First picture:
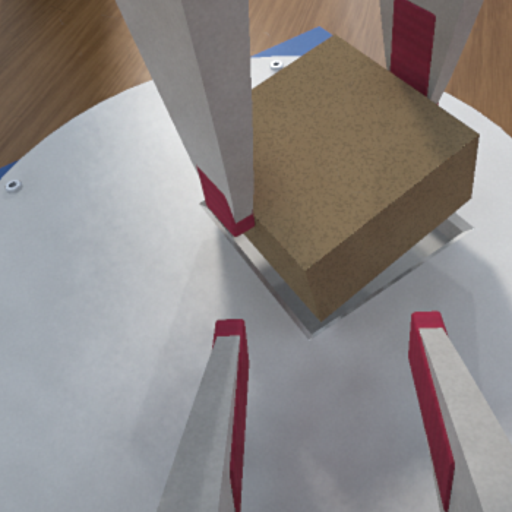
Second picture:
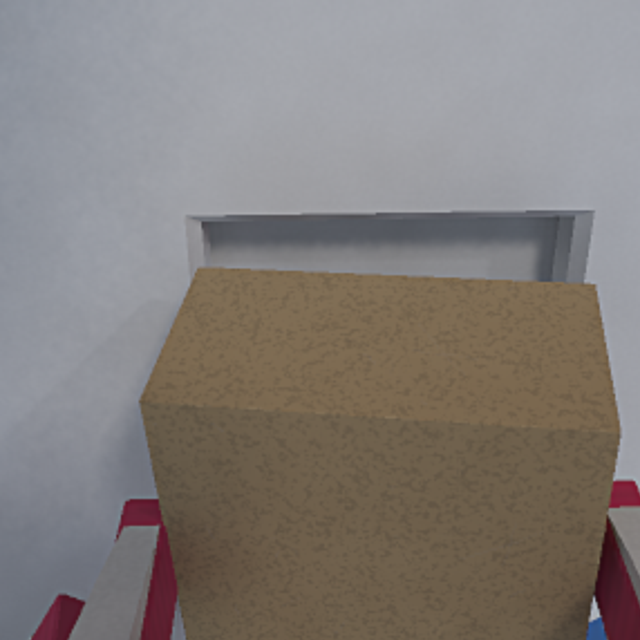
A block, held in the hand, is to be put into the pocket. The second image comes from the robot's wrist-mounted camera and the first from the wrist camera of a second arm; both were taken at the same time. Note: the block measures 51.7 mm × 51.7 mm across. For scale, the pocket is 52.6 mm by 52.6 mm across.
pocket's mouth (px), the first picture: (330, 215)
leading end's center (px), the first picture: (333, 196)
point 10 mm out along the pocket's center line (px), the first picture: (330, 191)
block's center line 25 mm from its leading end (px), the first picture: (323, 139)
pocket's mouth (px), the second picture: (384, 377)
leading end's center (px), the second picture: (391, 421)
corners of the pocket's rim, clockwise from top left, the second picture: (199, 228), (578, 222), (539, 502), (222, 507)
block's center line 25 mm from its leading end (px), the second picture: (376, 562)
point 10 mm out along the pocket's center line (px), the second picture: (389, 420)
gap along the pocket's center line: 9 mm
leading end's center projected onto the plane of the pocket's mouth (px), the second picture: (387, 383)
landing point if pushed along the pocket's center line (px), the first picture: (334, 217)

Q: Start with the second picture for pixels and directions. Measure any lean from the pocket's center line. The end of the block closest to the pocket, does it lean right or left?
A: It leans right.

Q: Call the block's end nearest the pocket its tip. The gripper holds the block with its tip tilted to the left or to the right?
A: The tip is tilted to the right.

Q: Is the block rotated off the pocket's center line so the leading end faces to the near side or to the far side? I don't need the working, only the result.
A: near side

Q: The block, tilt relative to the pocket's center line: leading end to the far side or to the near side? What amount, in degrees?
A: near side, 3 degrees

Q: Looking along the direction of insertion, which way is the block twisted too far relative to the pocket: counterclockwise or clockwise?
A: counterclockwise

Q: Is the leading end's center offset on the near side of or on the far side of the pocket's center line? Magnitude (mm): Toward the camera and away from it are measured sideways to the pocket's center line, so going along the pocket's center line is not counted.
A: far side, 1 mm

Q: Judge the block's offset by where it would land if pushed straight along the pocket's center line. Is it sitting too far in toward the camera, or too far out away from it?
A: Too far out away from it
